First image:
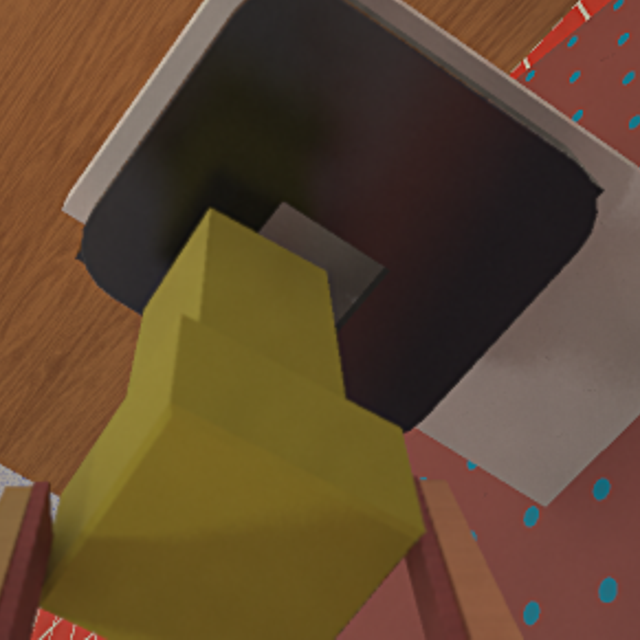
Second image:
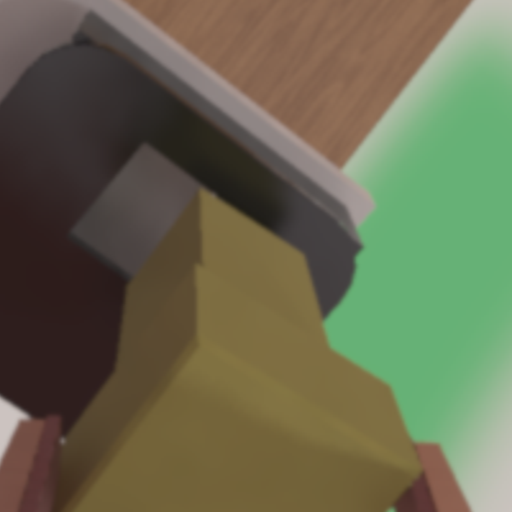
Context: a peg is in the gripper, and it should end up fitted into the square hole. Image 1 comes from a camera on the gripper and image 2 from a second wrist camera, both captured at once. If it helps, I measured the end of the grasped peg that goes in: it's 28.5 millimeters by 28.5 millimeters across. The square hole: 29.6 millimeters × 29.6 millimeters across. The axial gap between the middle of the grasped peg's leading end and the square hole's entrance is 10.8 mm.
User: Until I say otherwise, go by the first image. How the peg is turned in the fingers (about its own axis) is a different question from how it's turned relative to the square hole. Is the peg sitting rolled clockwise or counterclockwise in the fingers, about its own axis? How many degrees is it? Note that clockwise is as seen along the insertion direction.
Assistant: clockwise, 31 degrees

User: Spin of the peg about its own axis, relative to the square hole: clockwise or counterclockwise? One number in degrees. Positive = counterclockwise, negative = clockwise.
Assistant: +4

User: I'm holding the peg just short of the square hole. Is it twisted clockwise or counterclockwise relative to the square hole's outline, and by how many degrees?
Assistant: Counterclockwise, 4 degrees.

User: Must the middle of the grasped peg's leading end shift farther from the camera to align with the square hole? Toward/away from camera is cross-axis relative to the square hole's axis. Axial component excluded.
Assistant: yes
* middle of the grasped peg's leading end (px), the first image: (234, 290)
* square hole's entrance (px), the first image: (298, 284)
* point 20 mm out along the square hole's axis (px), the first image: (302, 335)
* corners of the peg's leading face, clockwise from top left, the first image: (210, 207), (326, 271), (256, 369), (143, 310)
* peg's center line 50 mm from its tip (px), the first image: (228, 456)
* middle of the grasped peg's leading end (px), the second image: (215, 270)
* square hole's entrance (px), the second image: (155, 226)
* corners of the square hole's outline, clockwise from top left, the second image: (144, 142), (243, 216), (165, 307), (66, 236)
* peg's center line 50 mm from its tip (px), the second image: (225, 410)
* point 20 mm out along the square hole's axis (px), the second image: (151, 266)
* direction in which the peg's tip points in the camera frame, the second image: [-0.05, -0.21, 0.98]
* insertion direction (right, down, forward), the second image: [-0.05, -0.21, 0.98]
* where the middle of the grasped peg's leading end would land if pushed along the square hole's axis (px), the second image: (214, 248)
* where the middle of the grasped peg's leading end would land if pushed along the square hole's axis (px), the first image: (235, 265)
